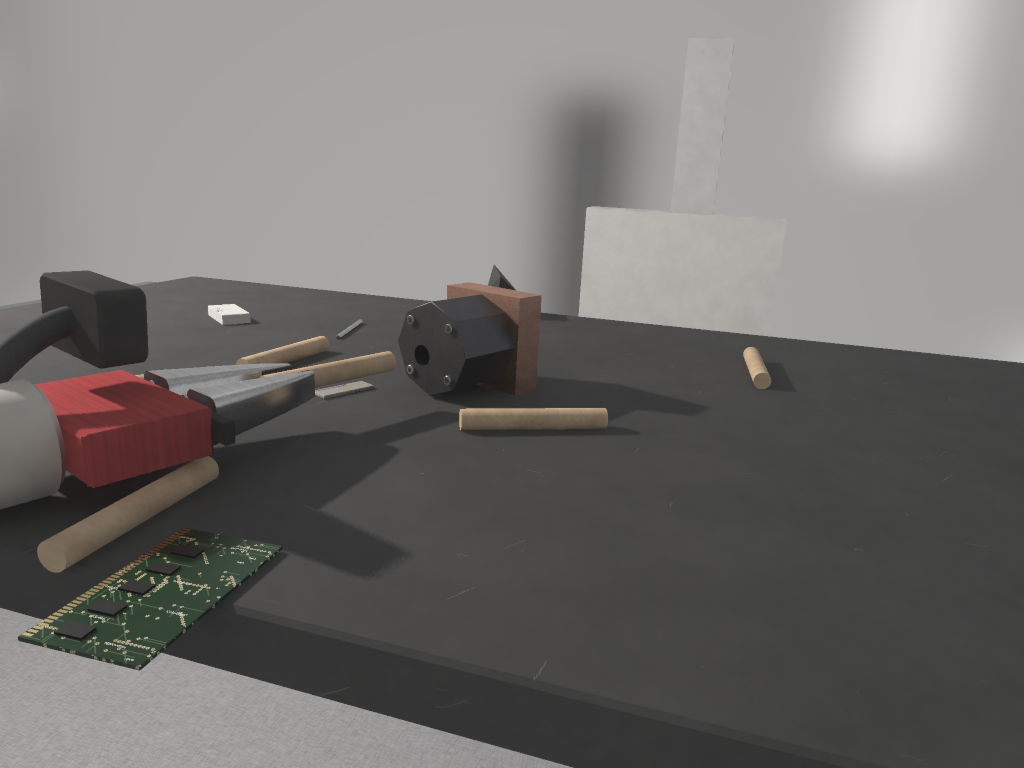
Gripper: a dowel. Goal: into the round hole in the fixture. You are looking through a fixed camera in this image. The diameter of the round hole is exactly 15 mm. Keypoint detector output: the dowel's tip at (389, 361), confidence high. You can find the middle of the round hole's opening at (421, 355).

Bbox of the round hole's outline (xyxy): [414, 344, 429, 366]
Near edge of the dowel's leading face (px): (396, 359)
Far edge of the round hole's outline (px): (414, 356)
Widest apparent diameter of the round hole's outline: 22 px
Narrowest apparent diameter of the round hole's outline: 14 px
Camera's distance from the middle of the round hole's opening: 51.7 cm
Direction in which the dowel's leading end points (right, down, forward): [0.65, -0.18, 0.73]
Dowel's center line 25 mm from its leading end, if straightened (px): (360, 367)
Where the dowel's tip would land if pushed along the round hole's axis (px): (421, 354)

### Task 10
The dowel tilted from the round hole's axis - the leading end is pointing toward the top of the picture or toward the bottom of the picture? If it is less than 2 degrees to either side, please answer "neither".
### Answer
neither

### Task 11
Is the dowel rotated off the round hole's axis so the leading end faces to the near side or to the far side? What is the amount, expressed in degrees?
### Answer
1 degree to the near side
